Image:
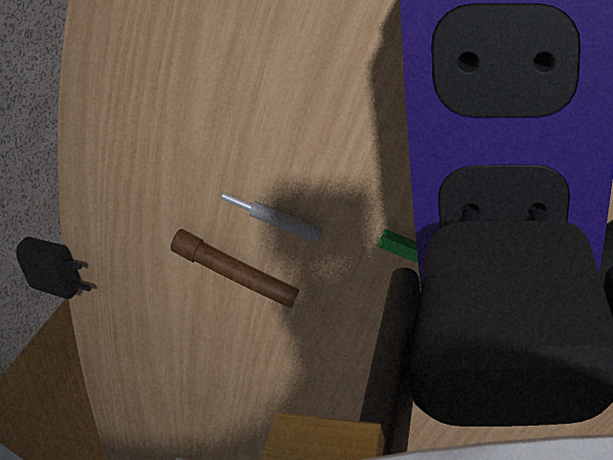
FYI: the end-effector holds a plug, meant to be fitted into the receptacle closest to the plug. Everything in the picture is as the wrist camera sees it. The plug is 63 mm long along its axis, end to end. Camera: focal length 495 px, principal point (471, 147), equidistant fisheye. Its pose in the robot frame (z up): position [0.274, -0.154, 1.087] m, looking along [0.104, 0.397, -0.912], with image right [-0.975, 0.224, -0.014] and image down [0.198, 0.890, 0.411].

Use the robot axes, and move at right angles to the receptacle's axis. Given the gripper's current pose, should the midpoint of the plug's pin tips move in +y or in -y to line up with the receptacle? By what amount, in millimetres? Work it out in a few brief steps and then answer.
Move right ≈ -0.2 mm, along [-0.99, 0.12, 0.00]
Move away from the camera ≈ -0.4 mm, along [0.12, 0.99, 0.00]
y: -0.2 × 0.12 + -0.4 × 0.99 = -0.4 mm
So: 0.4 mm -y
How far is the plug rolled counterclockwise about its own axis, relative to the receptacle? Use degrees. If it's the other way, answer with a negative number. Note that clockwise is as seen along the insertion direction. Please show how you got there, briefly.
Across its leading end, its midline runs from (464, 215) to (545, 214)
Matched to the receptacle, that would run from (464, 215) to (545, 214)
So it's rolled about 0°
So: 0
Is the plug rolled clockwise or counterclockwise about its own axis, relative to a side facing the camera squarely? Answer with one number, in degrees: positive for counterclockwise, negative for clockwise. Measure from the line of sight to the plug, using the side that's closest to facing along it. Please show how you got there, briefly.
Across its leading end, its midline runs from (464, 215) to (545, 214)
Square to the camera, that would run from (464, 218) to (545, 211)
So it's rolled about 5° clockwise
So: -5
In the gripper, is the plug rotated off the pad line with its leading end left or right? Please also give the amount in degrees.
0°
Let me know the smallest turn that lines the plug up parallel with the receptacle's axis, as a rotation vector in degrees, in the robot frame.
[0, 0, 0]
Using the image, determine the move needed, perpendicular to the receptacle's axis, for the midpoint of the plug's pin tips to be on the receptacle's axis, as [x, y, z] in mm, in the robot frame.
[0.2, -0.4, 0.0]
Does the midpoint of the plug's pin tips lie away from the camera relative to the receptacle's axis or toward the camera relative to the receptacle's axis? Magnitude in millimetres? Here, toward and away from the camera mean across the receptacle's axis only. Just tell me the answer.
0.4 mm away
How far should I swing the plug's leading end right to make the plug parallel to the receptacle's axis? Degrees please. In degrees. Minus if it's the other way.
0
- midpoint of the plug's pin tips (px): (505, 215)
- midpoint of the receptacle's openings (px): (504, 211)
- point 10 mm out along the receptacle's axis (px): (505, 231)
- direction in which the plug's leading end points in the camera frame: [0.01, -0.41, 0.91]
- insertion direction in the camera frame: [0.01, -0.41, 0.91]
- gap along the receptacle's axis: 1.1 mm
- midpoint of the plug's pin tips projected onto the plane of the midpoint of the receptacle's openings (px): (504, 212)
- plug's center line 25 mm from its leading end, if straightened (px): (509, 270)
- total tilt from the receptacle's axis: 0°
